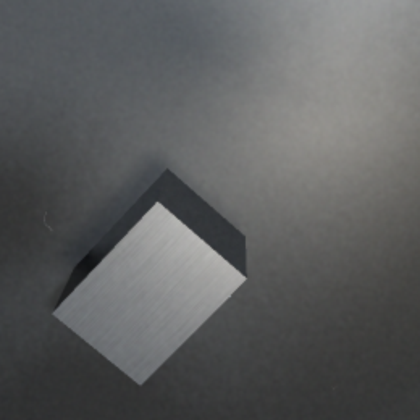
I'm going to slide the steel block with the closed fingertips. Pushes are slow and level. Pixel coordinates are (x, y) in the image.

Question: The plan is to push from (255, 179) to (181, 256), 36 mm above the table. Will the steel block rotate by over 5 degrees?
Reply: No.
